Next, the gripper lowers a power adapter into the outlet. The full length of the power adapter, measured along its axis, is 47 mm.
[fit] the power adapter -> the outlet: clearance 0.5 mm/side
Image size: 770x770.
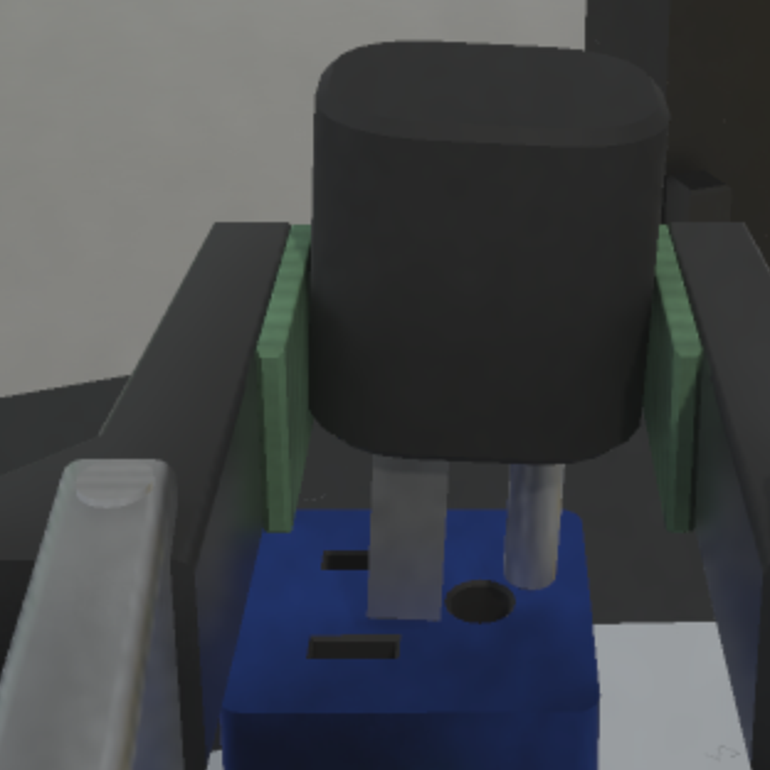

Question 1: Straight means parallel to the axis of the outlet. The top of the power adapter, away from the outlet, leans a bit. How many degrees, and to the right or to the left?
3° to the right
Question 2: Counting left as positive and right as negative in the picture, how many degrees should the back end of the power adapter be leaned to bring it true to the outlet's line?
3°
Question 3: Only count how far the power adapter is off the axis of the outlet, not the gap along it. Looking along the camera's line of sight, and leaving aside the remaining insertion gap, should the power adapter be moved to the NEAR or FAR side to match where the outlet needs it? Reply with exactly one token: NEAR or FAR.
FAR
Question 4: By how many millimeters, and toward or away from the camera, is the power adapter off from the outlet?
1 mm toward the camera.
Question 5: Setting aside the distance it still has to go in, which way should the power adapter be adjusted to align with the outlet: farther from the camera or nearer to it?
Farther
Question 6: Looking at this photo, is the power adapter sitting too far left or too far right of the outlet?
It's sitting too far right.
